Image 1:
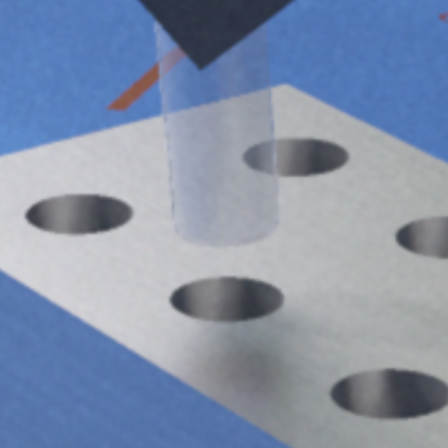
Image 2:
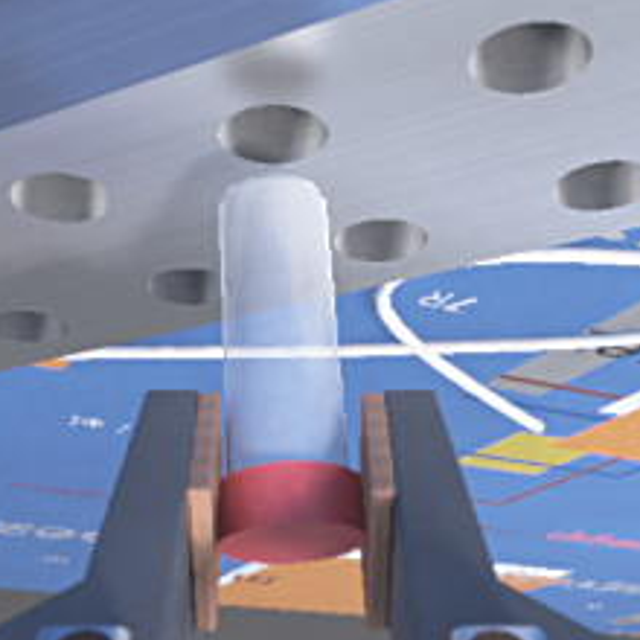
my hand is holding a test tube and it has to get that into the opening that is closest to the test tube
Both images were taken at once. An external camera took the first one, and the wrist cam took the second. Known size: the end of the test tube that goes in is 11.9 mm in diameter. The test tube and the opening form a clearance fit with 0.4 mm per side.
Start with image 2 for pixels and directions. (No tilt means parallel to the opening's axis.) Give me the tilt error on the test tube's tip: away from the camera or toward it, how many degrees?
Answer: Away from the camera, 3°

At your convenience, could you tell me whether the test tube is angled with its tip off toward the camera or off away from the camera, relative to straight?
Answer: Away
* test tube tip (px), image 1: (227, 230)
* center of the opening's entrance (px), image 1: (226, 299)
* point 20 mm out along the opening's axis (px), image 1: (222, 131)
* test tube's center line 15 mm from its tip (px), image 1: (216, 101)
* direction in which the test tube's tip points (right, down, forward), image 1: [0.12, 0.95, 0.27]
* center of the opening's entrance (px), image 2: (273, 135)
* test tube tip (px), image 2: (271, 199)
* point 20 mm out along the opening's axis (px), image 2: (274, 293)
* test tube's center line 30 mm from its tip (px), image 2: (287, 458)
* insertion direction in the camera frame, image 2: [-0.01, -0.87, 0.49]
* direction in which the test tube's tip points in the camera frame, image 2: [-0.06, -0.85, 0.53]
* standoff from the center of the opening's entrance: 8.4 mm
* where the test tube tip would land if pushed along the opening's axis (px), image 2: (271, 136)
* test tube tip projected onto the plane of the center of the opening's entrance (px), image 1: (229, 299)

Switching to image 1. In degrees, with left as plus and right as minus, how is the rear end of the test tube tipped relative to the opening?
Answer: +3°

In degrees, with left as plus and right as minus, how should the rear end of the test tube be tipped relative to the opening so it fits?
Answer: -3°
